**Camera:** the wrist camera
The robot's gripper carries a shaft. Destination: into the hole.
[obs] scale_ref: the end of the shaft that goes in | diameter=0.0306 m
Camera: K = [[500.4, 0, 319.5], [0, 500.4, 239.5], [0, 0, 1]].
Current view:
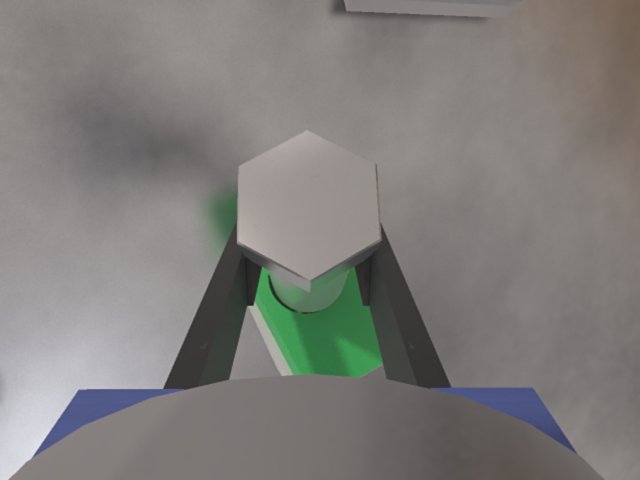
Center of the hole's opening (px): (305, 277)
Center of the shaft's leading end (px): (308, 275)
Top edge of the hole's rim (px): (305, 242)
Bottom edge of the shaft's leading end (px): (308, 312)
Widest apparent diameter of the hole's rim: 73 px
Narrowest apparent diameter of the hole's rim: 71 px
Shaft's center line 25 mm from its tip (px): (308, 261)
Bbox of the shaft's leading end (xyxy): [272, 241, 344, 311]
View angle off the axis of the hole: 14°
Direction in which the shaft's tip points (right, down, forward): [-0.02, 0.28, 0.96]
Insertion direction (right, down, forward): [-0.11, 0.30, 0.95]
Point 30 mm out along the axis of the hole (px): (312, 258)
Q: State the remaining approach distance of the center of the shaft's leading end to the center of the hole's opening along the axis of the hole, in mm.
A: Unclear when looking along the axis: probably 0 to 20 mm. A side view would settle it.
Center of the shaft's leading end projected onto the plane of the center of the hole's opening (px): (307, 277)
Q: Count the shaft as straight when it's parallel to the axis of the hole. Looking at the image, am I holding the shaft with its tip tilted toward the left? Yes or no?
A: No
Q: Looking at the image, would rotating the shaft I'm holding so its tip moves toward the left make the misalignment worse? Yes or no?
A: No
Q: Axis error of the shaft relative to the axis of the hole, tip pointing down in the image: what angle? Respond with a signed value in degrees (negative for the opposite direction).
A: -1
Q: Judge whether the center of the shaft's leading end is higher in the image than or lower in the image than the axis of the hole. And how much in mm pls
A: 0.0 mm
